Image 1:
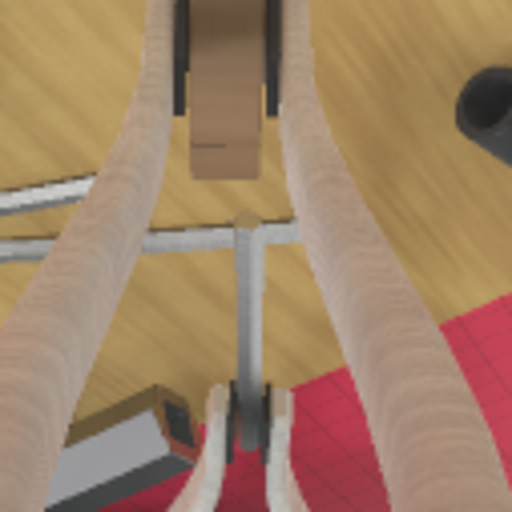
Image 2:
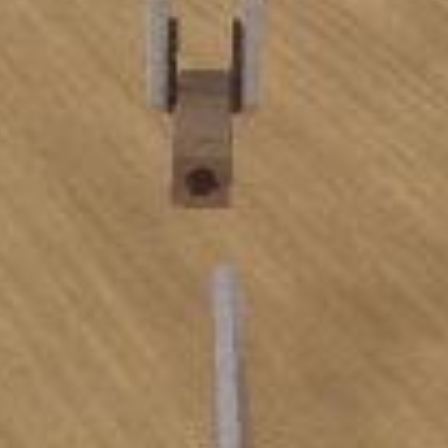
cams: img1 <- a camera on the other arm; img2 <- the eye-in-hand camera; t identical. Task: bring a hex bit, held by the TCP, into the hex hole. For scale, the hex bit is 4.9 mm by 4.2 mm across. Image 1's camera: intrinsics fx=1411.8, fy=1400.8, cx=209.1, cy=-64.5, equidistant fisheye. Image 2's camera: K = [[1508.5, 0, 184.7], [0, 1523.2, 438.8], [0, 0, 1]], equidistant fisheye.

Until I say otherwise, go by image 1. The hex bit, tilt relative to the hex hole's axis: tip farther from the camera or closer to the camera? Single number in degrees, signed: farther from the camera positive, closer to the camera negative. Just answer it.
-2

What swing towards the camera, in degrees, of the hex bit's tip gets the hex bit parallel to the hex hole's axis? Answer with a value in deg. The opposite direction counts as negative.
-2

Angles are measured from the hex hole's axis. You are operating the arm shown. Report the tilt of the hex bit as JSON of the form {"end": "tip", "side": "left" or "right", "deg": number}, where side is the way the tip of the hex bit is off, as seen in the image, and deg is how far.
{"end": "tip", "side": "left", "deg": 2}

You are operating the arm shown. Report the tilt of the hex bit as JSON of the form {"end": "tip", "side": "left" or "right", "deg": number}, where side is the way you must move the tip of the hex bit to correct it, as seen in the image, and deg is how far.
{"end": "tip", "side": "right", "deg": 2}

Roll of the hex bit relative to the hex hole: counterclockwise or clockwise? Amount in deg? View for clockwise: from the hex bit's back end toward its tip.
Unclear from this view: somewhere between 10° counterclockwise and 45° counterclockwise. I'd look again from closer, or from another side.

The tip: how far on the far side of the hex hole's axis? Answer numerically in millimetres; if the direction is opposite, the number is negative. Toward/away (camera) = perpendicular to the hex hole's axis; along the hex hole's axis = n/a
+6

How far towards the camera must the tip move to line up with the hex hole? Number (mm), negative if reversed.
+6
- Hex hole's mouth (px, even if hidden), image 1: (225, 157)
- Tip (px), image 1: (248, 220)
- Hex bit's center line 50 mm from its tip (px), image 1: (248, 389)
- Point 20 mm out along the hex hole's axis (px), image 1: (223, 248)
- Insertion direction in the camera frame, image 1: [0.00, -0.78, -0.62]
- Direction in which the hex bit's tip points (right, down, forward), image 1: [-0.02, -0.76, -0.65]
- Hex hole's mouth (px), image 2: (201, 183)
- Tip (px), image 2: (224, 276)
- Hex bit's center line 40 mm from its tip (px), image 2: (233, 443)
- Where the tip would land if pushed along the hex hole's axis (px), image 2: (223, 216)
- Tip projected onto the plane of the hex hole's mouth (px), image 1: (251, 129)
